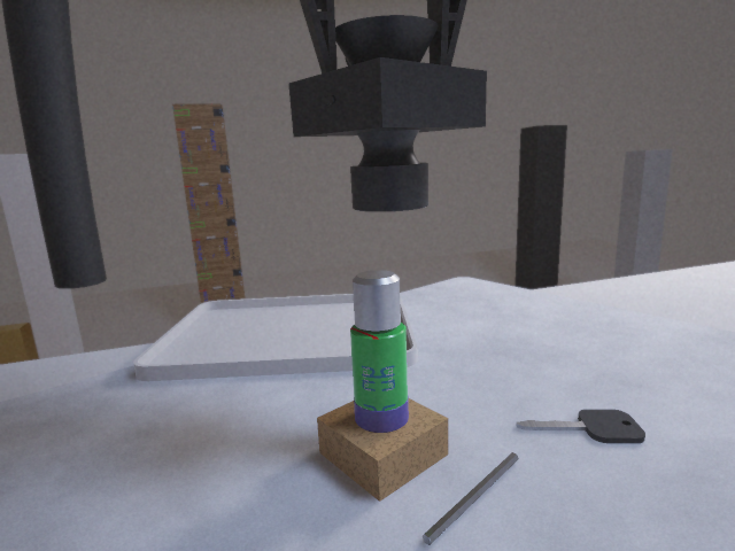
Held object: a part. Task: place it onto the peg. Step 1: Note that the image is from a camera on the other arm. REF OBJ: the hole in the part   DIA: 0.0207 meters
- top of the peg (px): (375, 274)
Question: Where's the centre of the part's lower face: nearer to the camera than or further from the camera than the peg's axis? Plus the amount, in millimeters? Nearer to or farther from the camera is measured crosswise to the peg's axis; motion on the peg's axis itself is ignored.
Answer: 2.3 mm nearer
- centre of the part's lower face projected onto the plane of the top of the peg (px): (392, 275)
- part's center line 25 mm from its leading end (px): (388, 138)
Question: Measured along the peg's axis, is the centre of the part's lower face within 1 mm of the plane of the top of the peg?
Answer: no
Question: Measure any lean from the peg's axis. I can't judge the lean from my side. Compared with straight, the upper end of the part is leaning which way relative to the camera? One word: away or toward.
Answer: toward
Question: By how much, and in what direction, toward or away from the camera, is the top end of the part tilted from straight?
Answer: 2° toward the camera
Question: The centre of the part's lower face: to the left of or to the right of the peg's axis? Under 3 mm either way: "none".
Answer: right
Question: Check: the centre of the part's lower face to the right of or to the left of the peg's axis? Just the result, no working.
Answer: right
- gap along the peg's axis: 27.1 mm
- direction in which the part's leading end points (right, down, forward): [0.05, 0.96, 0.28]
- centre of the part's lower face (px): (390, 206)
